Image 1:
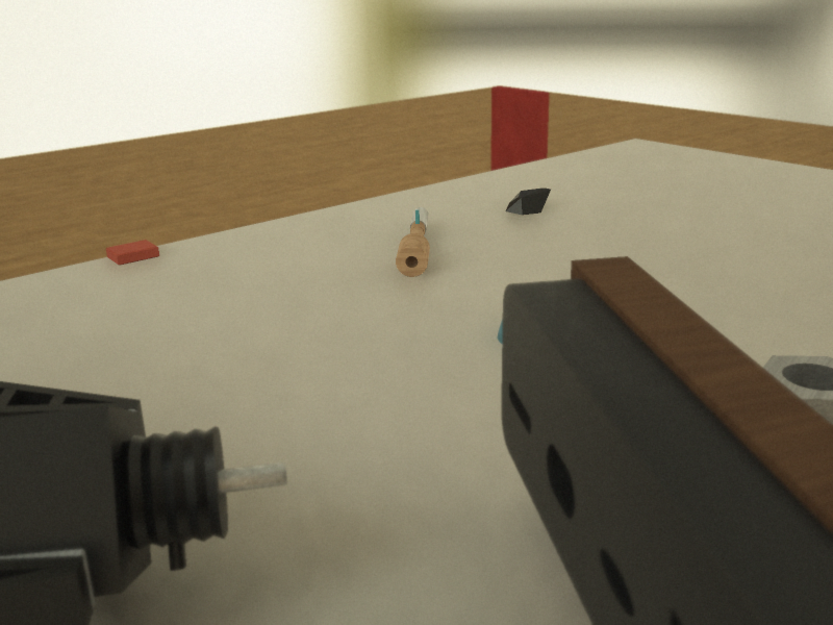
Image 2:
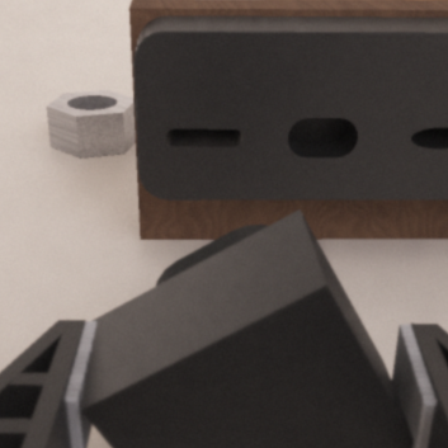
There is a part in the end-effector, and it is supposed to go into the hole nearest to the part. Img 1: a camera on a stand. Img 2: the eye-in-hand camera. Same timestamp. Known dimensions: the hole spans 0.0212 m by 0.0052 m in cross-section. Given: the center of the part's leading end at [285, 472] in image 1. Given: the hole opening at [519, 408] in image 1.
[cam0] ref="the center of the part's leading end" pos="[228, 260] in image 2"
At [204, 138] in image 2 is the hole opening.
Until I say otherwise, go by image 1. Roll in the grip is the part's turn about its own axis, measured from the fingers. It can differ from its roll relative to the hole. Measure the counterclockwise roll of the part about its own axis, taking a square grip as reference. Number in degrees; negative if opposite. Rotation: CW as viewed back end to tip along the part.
+30

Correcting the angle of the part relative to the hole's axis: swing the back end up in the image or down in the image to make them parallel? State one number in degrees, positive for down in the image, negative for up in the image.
-1

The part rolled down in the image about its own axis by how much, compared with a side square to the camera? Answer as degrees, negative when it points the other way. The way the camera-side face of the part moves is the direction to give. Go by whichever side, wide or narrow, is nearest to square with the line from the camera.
+2

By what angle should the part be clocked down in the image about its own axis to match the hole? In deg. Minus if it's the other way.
+30

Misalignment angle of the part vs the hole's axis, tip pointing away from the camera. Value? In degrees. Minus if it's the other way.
+2
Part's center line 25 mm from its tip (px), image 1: [179, 486]
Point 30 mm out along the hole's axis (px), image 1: [401, 419]
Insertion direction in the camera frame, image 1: [0.99, -0.08, 0.13]
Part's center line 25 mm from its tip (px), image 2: [237, 314]
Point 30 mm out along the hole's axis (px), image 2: [204, 177]
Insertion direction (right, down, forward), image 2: [-0.03, -0.54, 0.84]
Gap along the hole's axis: 5.9 cm
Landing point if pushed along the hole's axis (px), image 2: [222, 167]
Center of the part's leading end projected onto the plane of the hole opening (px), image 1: [524, 448]
